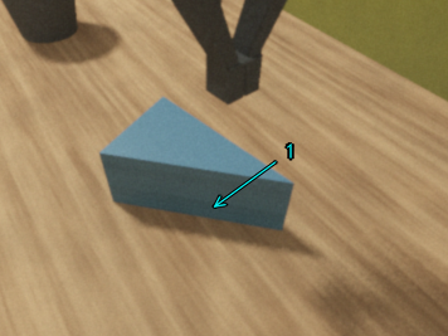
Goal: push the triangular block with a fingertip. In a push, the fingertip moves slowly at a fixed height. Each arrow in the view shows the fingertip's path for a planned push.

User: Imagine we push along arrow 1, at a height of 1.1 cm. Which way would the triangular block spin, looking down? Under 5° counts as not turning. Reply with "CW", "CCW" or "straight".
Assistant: CW

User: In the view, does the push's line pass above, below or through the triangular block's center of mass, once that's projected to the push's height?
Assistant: Below it

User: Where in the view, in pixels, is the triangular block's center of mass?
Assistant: (183, 166)

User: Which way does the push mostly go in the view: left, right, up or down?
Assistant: left

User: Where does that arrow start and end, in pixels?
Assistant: From (275, 162) to (214, 206)
